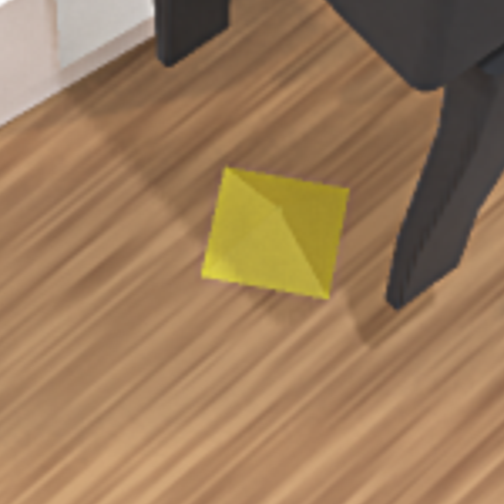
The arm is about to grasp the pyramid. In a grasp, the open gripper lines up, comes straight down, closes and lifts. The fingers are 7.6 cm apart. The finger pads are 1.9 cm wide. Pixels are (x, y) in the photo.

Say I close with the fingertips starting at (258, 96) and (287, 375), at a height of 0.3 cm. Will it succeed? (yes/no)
no
